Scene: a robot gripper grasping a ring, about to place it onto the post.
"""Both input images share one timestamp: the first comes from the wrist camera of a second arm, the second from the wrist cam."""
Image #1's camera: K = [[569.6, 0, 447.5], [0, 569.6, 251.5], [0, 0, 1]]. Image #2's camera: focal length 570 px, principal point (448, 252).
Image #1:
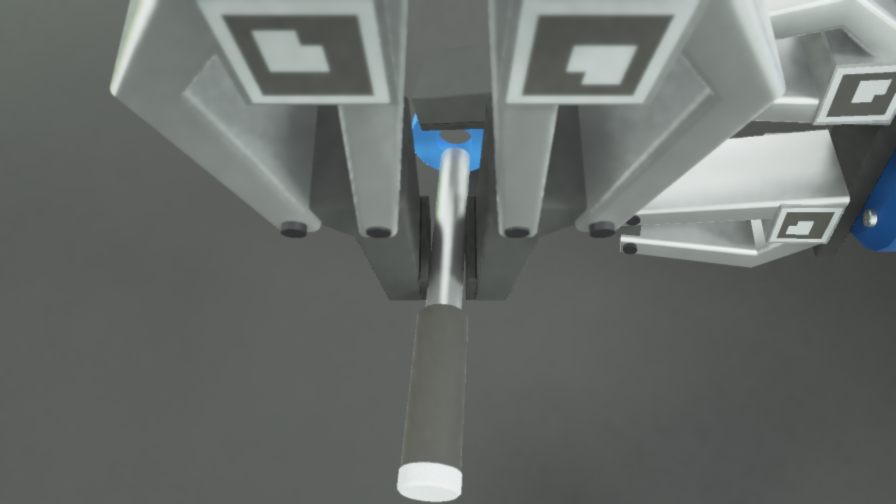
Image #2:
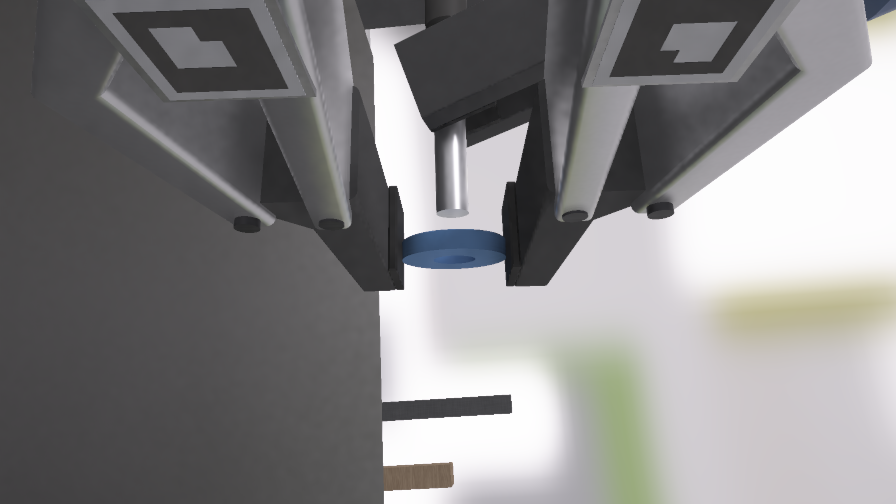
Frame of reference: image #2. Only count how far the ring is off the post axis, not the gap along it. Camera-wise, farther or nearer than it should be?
Farther
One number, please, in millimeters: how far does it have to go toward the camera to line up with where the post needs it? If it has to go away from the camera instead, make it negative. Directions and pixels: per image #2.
+0.6 mm
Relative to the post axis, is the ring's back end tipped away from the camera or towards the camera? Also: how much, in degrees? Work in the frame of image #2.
0°
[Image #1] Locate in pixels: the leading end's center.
(454, 141)
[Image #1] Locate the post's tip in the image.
(455, 158)
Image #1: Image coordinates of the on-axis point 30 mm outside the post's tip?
(460, 97)
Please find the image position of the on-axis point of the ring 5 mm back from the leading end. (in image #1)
(455, 131)
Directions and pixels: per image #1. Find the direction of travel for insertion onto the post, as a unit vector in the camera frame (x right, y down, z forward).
[-0.06, 0.79, -0.60]
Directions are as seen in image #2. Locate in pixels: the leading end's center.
(453, 241)
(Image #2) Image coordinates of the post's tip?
(452, 213)
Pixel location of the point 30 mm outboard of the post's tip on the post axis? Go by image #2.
(456, 321)
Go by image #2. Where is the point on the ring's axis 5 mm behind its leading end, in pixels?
(454, 259)
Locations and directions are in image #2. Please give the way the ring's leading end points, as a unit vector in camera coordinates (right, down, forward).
[-0.03, -0.98, 0.21]
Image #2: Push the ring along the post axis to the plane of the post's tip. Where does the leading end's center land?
(452, 214)
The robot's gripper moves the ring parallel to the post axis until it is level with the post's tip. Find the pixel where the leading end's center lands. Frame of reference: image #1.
(453, 158)
